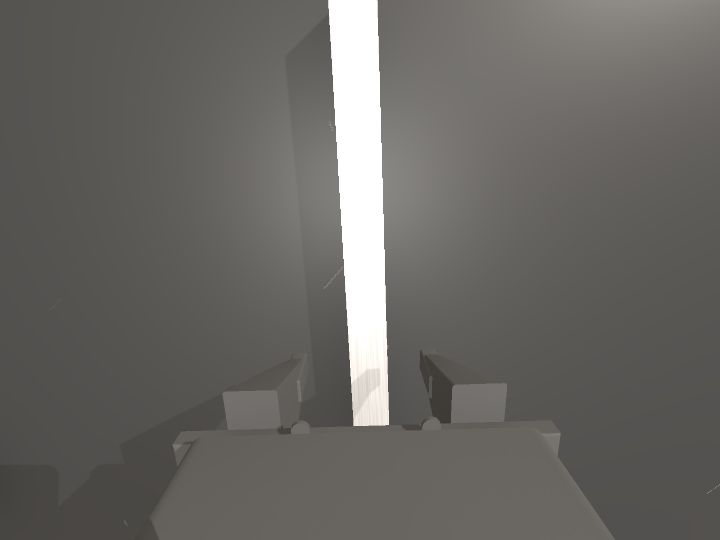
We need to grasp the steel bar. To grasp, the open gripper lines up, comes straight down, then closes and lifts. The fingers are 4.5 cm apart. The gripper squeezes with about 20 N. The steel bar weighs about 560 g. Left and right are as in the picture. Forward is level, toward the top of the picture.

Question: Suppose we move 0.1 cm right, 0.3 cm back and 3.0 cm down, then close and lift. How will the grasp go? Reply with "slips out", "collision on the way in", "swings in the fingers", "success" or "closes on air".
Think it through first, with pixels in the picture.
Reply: Open fingertips: (319, 335) and (412, 332)
Their height above the table: 0.8 cm
Way in: clear.
The fingers overlap it by 1.1 cm from their tips.
Width at the pads: 1.7 cm
Once gripped, the pads press on it head-on.
Weight: about 560 g
Center of mass: (365, 284), 2.5 cm horizontally from the middle of where it's gripped
The pads can hold that.
Answer: success

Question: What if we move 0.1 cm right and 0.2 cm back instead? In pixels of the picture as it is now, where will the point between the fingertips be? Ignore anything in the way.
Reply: (366, 365)

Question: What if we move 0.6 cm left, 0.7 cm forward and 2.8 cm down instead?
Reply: (350, 317)
